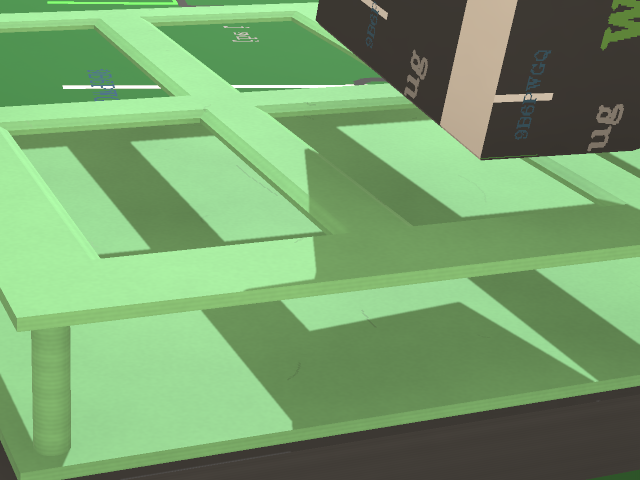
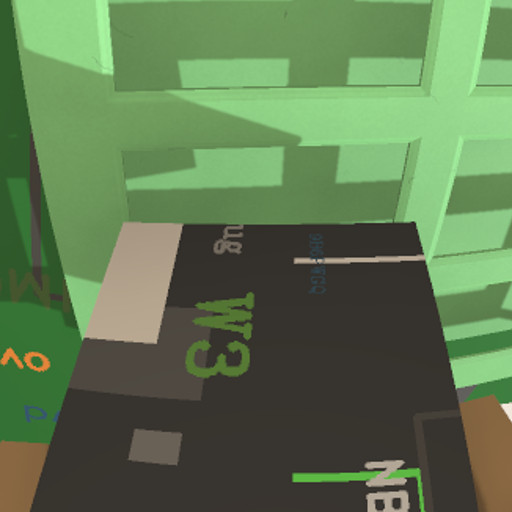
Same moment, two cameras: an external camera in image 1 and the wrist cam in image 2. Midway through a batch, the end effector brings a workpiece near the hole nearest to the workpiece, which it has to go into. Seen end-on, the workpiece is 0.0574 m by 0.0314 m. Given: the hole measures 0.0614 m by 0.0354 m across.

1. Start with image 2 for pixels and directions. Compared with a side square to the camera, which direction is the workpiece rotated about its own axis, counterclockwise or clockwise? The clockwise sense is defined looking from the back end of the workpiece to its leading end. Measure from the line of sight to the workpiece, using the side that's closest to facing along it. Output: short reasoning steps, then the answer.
Across its leading end, its midline runs from (141, 272) to (399, 273)
Square to the camera, that would run from (140, 269) to (398, 277)
So it's rolled about 2° counterclockwise
Final answer: Counterclockwise
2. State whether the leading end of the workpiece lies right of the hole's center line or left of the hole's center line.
Left
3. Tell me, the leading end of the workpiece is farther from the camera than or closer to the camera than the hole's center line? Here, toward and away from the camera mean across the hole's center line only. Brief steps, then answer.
Image 2: leading end at (269, 276), hole at (267, 217)
Image 1: leading end at (467, 84), hole at (426, 151)
Let g be the gap along the axis, d the offset away from image 2's camera, and s the offset to the right in image 2
s ≈ -1.9 mm
In image 2 it looks 12.3 mm out along the axis: 0.63 g + 0.78 d + 0.01 s = 12.3
In image 1 it looks 11.9 mm out along the axis: 0.95 g + 0.19 d + 0.23 s = 11.9
Solving: g = 11.7 mm, d = 6.3 mm
Final answer: Farther
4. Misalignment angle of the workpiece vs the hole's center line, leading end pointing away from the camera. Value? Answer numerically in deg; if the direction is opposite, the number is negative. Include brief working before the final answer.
Leading end at (269, 276)
30 mm back along its center line: (264, 399)
If it were straight, that would be at (289, 393)
The difference has a component of 2.6 px farther from the camera
At about 2.95 px/mm, that's 2.6 / 2.95 = 0.9 mm
Its back end leans asin(0.9 / 30) = 2° that way, so its leading end points closer to the camera
Final answer: -2
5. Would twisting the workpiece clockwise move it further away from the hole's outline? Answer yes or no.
No
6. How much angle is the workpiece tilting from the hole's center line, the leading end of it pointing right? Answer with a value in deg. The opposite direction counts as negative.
+9
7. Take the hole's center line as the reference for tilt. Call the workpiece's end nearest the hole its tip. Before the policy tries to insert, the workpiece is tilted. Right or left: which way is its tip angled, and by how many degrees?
Right, 9 degrees
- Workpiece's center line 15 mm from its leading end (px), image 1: (486, 2)
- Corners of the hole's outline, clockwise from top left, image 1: (267, 108), (435, 97), (611, 200), (414, 220)
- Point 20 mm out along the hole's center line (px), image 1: (435, 38)
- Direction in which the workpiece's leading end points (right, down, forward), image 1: [-0.16, 0.87, 0.46]
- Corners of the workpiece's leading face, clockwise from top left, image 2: (129, 222), (409, 222), (390, 316), (152, 314)
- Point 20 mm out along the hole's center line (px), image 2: (280, 281)
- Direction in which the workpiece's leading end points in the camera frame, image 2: [0.08, -0.52, 0.85]
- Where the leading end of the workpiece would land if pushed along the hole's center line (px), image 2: (263, 240)
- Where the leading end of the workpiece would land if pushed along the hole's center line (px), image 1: (461, 149)
